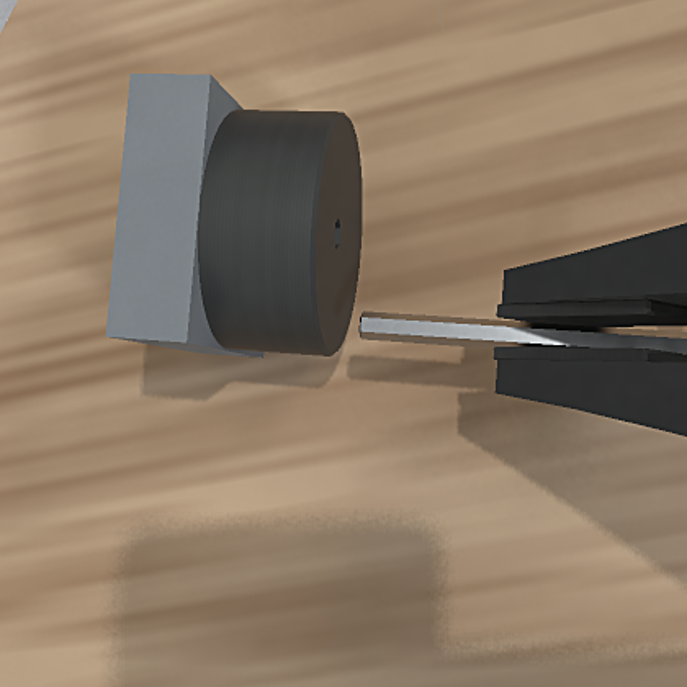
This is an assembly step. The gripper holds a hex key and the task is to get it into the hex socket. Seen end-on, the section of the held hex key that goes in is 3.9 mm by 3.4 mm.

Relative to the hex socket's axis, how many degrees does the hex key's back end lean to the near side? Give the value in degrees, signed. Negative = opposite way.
0
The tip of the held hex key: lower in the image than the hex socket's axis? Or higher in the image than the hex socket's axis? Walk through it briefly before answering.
Tip at [361, 325], hex socket at [337, 233]
Gap along the axis ≈ 4.7 mm
Pushed straight in, it lands at [328, 323]
Its miss has a component of 89.5 px toward the bottom of the picture
Scale that way ≈ 7.14 px/mm
Offset = 89.5 / 7.14 = 12.5 mm
Final answer: Lower
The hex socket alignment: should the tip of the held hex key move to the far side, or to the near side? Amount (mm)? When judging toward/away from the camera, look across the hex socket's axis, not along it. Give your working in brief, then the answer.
Tip at [361, 325], hex socket at [337, 233]
Gap along the axis ≈ 4.7 mm
Pushed straight in, it lands at [328, 323]
Its miss has a component of 4.2 px to the near side
Scale that way ≈ 1.42 px/mm
Offset = 4.2 / 1.42 = 3.0 mm
Final answer: Far side, 3.0 mm
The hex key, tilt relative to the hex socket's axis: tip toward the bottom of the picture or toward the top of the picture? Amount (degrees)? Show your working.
Tip at [361, 325]
30 mm back along its center line: [585, 340]
If it were straight, that would be at [585, 340]
The difference has a component of 0.0 px toward the bottom of the picture
At about 7.58 px/mm, that's 0.0 / 7.58 = 0.0 mm
Its back end leans asin(0.0 / 30) = 0° that way
Final answer: 0°
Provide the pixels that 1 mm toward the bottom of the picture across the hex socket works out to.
7.1
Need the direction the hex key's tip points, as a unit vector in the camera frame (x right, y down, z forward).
[-0.97, -0.07, 0.22]
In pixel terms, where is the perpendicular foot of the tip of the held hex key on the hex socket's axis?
[370, 235]
